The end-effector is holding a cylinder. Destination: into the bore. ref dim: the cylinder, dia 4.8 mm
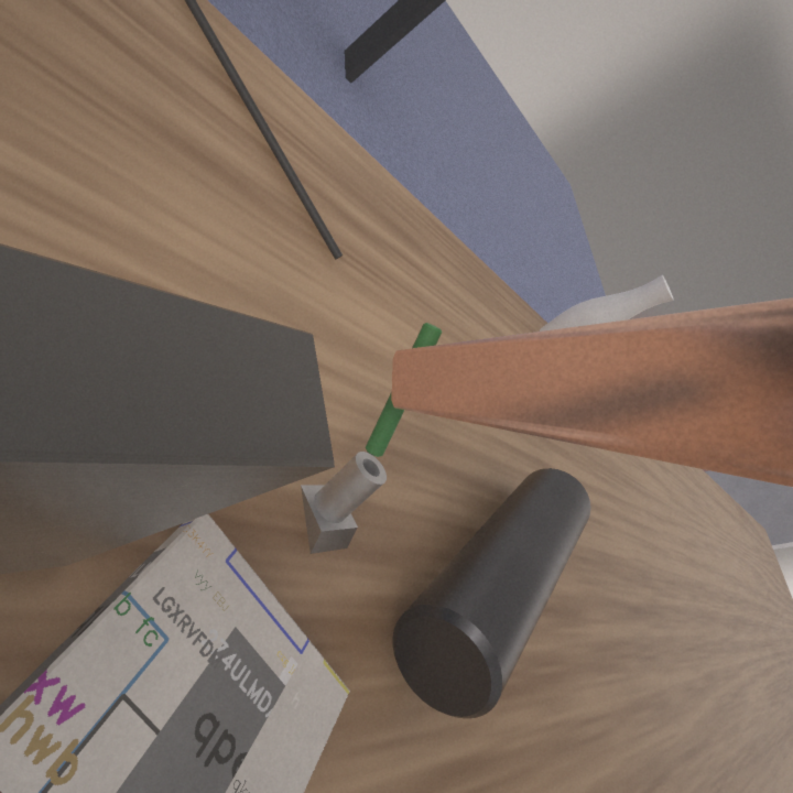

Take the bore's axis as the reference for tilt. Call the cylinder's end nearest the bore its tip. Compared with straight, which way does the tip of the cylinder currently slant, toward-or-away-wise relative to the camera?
Toward the camera
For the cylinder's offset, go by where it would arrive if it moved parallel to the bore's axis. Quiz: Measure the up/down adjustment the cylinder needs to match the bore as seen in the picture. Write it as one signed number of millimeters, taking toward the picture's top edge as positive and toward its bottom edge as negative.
-2.3 mm
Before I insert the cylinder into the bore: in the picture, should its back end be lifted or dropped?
Dropped
